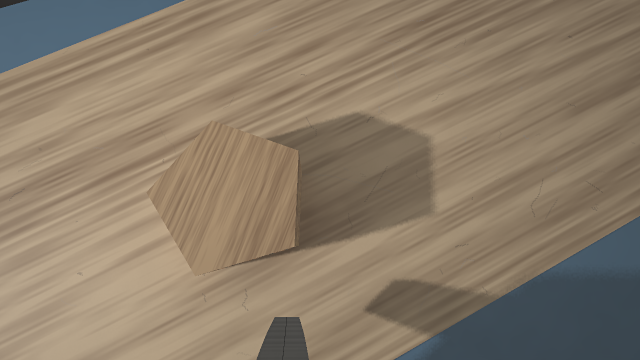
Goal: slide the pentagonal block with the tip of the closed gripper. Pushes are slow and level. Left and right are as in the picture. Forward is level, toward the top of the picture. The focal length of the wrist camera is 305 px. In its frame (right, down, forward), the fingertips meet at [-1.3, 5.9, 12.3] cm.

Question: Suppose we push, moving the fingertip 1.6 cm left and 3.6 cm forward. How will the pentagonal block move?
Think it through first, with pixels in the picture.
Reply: The push goes from [287, 326] to [252, 236].
In the picture, it goes mostly up.
The center of mass is at [240, 201].
The push's line passes through the center of mass.
Pushing up, through the center of mass, slides it with almost no turn.
Answer: It slides along with almost no turn.
